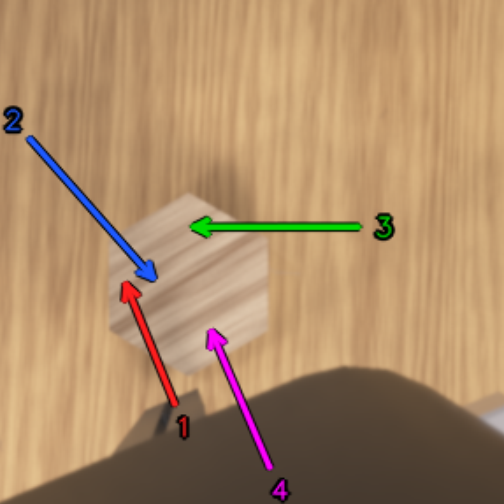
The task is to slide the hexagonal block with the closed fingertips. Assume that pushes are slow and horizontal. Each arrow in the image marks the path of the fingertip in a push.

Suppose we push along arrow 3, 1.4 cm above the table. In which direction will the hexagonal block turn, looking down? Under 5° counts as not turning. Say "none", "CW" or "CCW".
CCW
